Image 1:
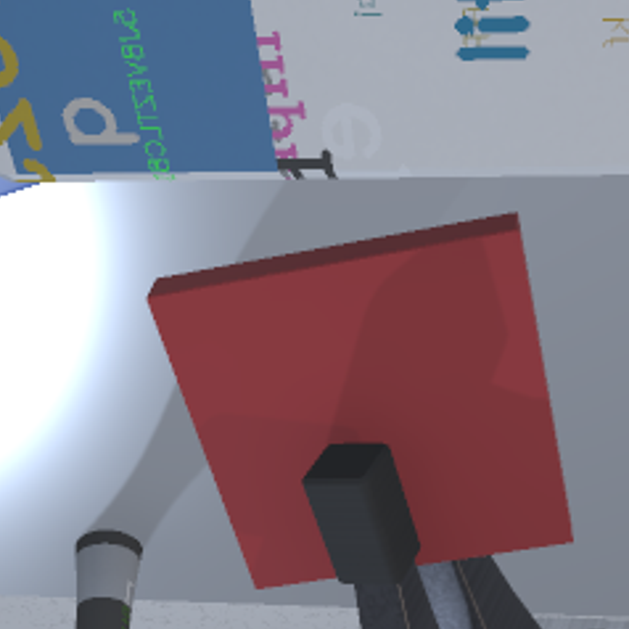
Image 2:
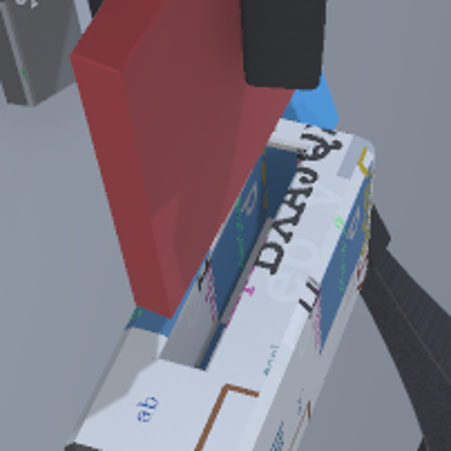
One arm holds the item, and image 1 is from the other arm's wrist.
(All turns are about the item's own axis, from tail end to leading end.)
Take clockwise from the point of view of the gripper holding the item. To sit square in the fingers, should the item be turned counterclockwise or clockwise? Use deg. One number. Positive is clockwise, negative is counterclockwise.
-19
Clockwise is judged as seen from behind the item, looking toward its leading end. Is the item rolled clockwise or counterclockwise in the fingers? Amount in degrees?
19° clockwise
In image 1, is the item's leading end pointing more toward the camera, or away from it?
toward
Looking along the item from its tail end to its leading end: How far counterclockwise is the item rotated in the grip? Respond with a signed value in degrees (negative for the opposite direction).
-19
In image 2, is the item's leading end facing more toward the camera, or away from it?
away
